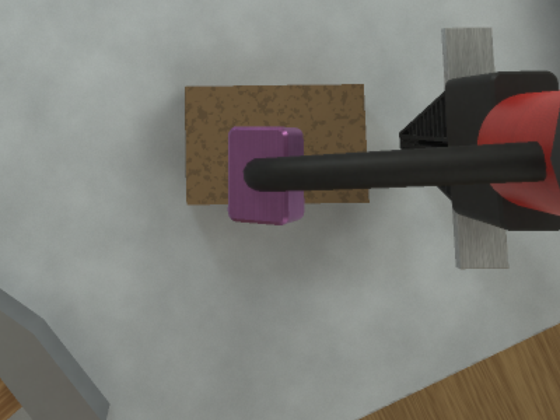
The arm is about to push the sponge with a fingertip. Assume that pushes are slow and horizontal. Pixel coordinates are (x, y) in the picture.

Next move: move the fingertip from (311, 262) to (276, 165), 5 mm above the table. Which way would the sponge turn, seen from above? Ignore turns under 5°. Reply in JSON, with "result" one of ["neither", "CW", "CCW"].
{"result": "neither"}
